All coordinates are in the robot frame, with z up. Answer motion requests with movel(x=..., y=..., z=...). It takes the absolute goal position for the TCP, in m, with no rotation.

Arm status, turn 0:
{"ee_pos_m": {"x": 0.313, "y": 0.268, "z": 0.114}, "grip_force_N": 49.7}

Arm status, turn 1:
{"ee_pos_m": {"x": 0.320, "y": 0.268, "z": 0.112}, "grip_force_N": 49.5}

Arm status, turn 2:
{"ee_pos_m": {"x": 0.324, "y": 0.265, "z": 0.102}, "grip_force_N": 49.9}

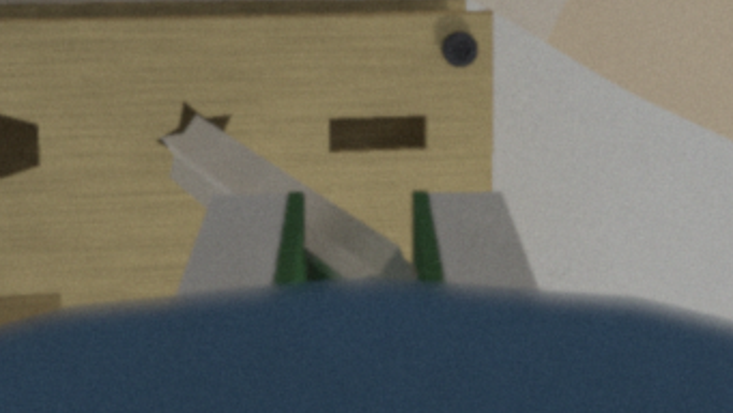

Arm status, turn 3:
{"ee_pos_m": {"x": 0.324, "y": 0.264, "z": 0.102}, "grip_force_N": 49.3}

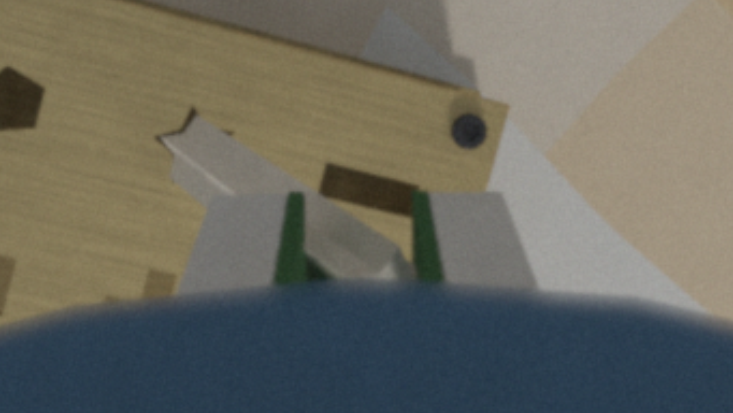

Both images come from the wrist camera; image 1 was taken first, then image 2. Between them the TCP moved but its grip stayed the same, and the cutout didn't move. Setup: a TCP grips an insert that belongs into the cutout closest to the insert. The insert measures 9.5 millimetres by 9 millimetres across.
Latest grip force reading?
49.3 N

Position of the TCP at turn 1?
{"x": 0.320, "y": 0.268, "z": 0.112}
